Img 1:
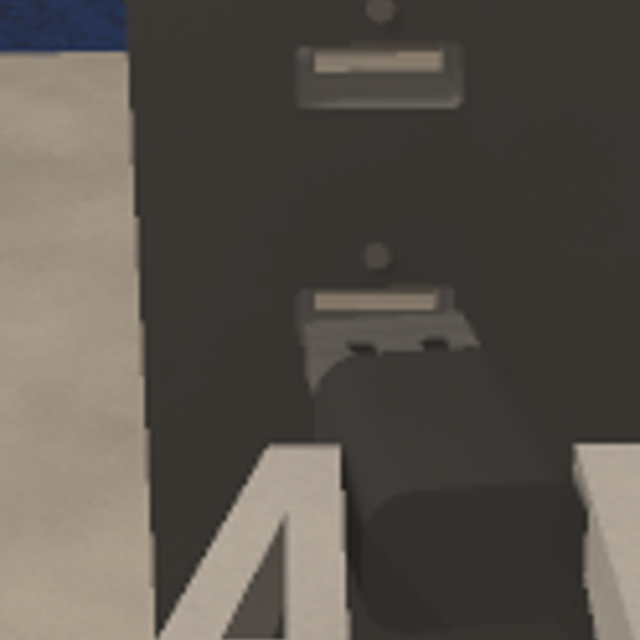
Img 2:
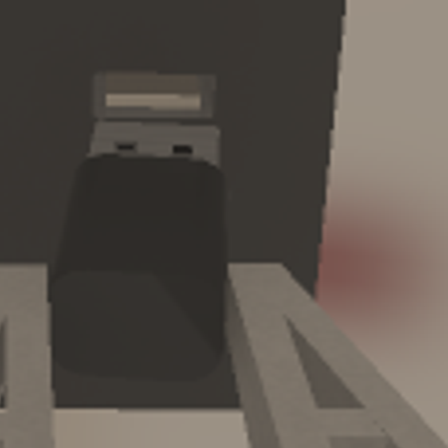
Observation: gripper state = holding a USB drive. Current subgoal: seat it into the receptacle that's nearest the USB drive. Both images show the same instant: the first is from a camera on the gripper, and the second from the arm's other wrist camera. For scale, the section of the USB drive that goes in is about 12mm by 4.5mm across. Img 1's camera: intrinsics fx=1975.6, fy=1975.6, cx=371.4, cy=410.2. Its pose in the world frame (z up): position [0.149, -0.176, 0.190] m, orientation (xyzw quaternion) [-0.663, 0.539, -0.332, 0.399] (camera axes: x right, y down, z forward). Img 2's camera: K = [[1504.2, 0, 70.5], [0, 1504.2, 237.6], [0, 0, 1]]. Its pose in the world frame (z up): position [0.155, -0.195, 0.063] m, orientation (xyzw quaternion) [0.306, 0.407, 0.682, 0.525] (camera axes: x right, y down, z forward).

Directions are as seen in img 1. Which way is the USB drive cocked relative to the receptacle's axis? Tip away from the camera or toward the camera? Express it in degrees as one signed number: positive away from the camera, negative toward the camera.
1
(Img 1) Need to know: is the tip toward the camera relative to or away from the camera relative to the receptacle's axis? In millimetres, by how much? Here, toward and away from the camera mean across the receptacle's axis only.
1 mm toward
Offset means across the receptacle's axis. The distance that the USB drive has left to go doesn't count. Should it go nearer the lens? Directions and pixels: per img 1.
No
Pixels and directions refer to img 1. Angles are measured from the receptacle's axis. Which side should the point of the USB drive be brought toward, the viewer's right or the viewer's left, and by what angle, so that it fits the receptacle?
The viewer's right, 6°
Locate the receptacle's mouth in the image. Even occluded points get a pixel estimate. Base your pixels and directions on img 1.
(376, 316)
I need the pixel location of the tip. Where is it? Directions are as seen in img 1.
(384, 343)
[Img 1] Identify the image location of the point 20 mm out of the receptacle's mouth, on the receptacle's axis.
(396, 435)
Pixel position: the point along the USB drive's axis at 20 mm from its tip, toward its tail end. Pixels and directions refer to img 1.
(435, 464)
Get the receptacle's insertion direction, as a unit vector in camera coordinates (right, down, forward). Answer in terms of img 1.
[-0.07, -0.46, 0.88]
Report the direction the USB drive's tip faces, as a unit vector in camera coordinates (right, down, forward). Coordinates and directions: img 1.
[-0.16, -0.43, 0.89]
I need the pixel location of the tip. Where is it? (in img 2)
(156, 143)
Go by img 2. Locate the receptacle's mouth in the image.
(153, 96)
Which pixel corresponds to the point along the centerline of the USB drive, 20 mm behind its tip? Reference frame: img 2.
(144, 247)
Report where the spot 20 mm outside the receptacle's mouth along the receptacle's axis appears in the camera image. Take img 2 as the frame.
(163, 184)
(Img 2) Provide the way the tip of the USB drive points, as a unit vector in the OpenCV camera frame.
[0.10, -0.50, 0.86]
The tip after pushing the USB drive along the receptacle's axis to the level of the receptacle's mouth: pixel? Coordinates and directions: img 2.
(153, 109)
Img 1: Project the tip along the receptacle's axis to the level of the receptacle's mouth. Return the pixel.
(376, 298)
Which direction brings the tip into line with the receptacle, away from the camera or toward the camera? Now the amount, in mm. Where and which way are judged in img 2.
1 mm toward
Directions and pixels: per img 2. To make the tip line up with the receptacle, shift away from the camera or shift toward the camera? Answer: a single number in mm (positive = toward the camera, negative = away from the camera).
1
